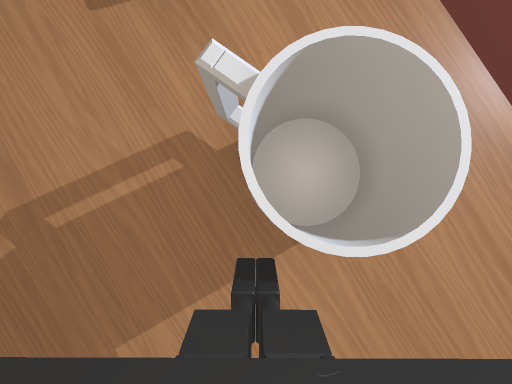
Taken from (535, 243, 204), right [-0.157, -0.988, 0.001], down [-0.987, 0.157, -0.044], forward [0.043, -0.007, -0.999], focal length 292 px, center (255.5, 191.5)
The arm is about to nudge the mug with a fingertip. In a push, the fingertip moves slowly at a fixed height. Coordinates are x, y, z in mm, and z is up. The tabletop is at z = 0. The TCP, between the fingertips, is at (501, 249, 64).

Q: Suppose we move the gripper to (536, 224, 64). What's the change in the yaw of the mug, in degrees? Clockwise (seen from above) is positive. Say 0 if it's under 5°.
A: 0

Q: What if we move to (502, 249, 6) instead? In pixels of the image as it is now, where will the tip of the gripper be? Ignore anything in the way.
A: (255, 255)

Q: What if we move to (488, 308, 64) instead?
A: (136, 327)

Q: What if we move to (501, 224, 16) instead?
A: (294, 253)

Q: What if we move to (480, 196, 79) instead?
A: (388, 317)
